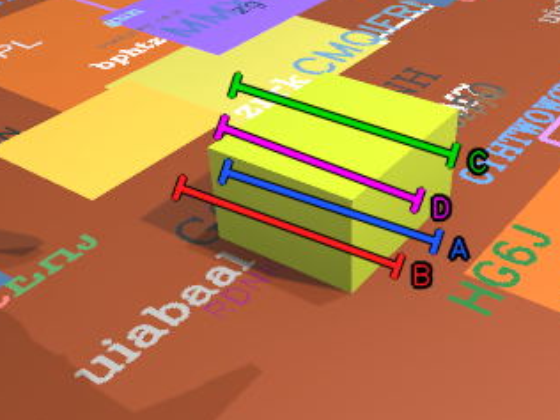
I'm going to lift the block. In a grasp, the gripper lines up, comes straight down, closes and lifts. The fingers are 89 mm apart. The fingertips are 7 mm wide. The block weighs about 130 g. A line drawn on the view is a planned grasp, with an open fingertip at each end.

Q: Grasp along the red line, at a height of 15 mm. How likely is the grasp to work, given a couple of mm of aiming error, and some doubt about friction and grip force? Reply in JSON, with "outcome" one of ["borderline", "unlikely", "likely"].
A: {"outcome": "likely"}
